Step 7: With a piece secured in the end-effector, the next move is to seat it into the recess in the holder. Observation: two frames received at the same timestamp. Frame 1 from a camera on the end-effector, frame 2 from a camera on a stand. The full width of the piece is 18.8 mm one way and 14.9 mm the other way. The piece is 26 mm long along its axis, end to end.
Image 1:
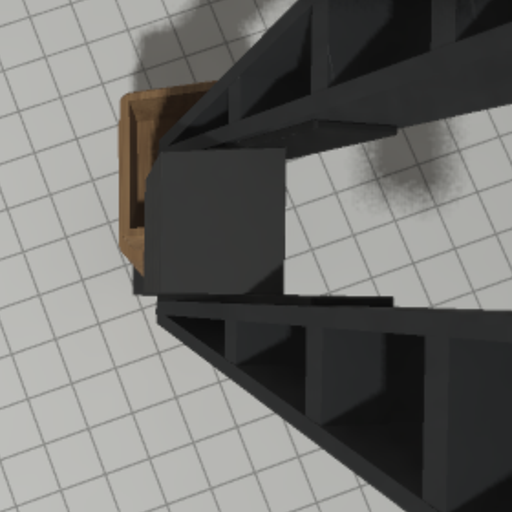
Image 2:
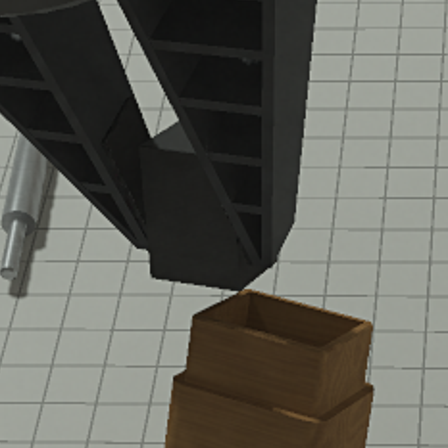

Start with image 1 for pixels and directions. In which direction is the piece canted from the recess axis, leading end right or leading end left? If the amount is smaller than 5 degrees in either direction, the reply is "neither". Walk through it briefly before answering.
Leading end at x=191, y=236
20 mm back along its center line: x=212, y=225
If it were straight, that would be at x=183, y=209
The difference has a component of 28.2 px right
At about 7.89 px/mm, that's 28.2 / 7.89 = 3.6 mm
Its tail end leans asin(3.6 / 20) = 10° that way, so its leading end points left
=> left
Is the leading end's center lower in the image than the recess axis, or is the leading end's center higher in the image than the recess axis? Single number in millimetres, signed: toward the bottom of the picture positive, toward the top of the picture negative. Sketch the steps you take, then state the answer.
Leading end at x=191, y=236, recess at x=189, y=158
Gap along the axis ≈ 5.8 mm
Pushed straight in, it lands at x=193, y=242
Its miss has a component of 84.3 px toward the bottom of the picture
Scale that way ≈ 5.61 px/mm
Offset = 84.3 / 5.61 = 15.0 mm
=> +15.0
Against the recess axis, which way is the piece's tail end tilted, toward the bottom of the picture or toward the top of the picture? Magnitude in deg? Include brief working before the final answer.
Leading end at x=191, y=236
20 mm back along its center line: x=212, y=225
If it were straight, that would be at x=183, y=209
The difference has a component of 18.3 px toward the bottom of the picture
At about 7.06 px/mm, that's 18.3 / 7.06 = 2.6 mm
Its tail end leans asin(2.6 / 20) = 7° that way, so its leading end points toward the top of the picture
=> down, 7 degrees
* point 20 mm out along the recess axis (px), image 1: x=181, y=120
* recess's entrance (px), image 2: x=284, y=318
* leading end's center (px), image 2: x=214, y=270
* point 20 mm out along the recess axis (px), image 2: x=298, y=215
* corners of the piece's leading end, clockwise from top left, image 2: x=150, y=278, x=190, y=249, x=278, y=261, x=240, y=292
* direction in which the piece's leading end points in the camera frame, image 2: [0.04, 0.92, 0.39]
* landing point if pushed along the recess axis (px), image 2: x=210, y=299
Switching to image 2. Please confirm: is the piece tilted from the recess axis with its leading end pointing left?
no
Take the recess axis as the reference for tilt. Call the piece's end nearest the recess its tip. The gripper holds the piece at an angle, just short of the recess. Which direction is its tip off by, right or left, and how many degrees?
Right, 11 degrees
